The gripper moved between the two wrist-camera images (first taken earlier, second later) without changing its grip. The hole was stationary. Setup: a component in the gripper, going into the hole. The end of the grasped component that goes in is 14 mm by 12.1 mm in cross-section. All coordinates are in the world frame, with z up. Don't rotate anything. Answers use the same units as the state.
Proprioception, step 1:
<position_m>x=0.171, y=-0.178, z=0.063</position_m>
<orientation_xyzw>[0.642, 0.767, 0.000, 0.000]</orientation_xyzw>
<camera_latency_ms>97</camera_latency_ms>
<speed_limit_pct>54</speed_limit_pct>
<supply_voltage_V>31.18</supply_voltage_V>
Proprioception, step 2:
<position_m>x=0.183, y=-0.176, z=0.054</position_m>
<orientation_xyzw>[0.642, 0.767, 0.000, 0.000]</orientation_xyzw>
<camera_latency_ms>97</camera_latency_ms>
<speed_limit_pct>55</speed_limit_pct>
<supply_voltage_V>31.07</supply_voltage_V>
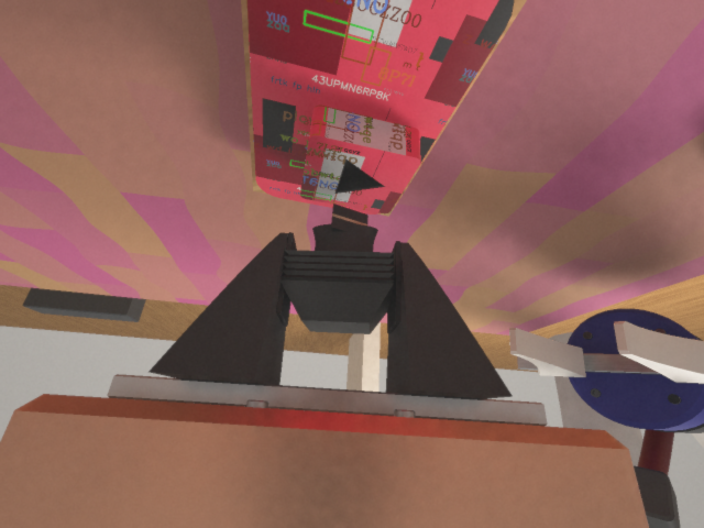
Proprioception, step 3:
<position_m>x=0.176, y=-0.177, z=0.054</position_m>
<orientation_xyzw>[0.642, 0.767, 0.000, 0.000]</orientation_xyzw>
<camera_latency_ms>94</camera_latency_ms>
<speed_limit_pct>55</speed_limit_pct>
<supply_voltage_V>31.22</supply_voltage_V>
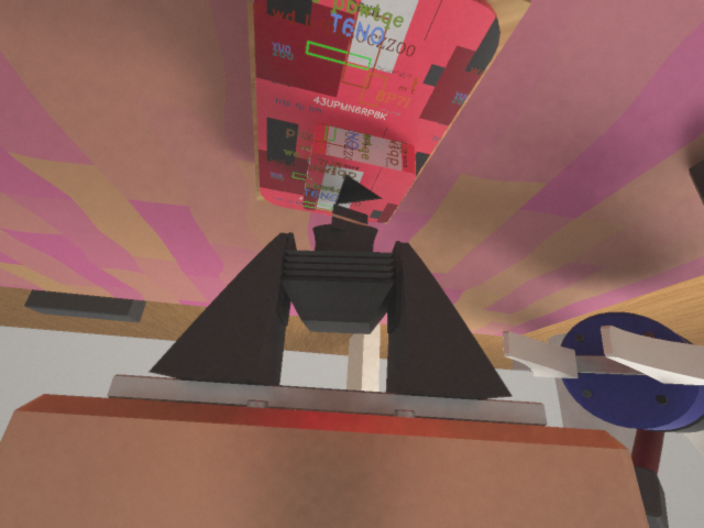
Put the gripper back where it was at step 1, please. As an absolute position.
x=0.171, y=-0.178, z=0.063

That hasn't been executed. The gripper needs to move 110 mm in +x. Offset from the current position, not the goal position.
x=0.110, y=0.000, z=0.000

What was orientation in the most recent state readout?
[0.642, 0.767, 0.000, 0.000]
